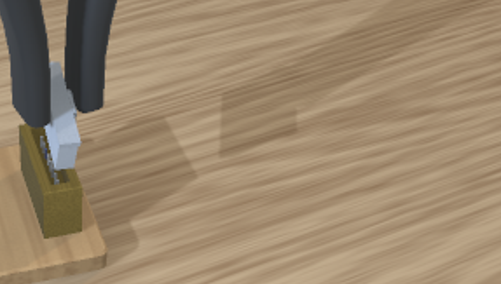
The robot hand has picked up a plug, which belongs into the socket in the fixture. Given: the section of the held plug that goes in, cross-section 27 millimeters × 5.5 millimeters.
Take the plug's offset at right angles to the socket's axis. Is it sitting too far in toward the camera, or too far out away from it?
Too far in toward the camera

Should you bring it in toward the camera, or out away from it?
Out away from it

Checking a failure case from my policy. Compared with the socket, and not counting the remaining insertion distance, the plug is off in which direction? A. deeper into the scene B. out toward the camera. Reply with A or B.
B

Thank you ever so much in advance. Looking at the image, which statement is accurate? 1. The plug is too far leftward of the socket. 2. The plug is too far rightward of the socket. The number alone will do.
2

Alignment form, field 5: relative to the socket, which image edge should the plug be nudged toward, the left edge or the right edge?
Left edge

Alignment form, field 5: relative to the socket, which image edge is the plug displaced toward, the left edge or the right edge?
Right edge

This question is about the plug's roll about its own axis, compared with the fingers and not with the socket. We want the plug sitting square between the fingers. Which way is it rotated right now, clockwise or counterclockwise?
Right now it's rotated clockwise, by 13.6°.

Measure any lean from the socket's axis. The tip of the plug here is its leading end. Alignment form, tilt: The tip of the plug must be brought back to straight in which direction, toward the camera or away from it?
The tip must be brought back 15.0° toward the camera.

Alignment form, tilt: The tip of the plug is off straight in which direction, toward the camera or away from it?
The tip is off straight by 15.0° away from the camera.

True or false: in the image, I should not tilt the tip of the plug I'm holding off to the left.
True
